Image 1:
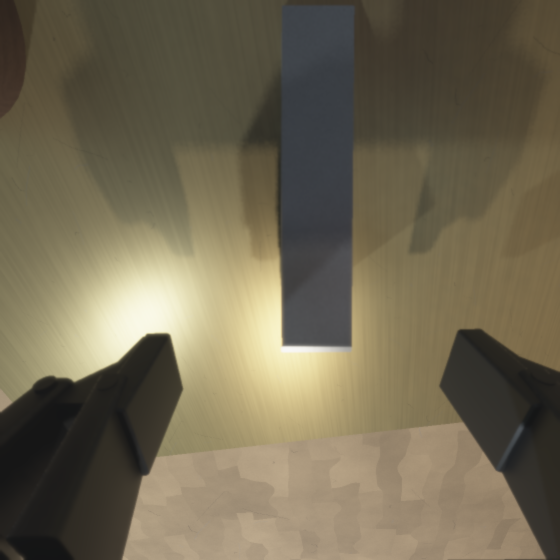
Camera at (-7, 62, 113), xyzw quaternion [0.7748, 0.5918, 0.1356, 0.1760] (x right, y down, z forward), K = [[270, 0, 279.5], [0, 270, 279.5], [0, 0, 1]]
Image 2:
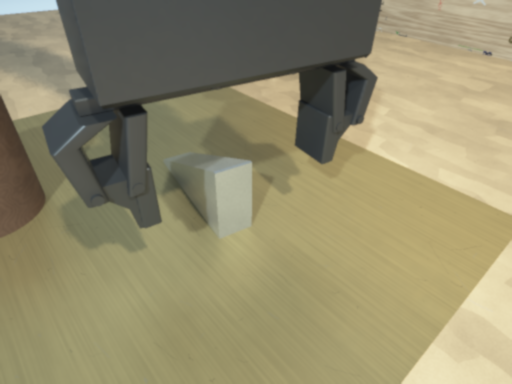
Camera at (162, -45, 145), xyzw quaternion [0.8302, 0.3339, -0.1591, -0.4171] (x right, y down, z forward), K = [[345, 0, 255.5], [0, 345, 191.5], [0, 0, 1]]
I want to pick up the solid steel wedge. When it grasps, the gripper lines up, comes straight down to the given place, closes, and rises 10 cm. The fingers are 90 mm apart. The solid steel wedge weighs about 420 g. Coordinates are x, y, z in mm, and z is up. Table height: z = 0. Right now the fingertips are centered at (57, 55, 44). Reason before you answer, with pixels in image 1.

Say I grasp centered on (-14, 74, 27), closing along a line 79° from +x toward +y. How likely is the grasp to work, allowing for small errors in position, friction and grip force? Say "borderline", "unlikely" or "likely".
Open fingertips: (155, 126) and (483, 96)
Their height above the table: 27 mm
Way in: clear.
Between the pads: nothing. They close 4 mm short of it.
Answer: unlikely
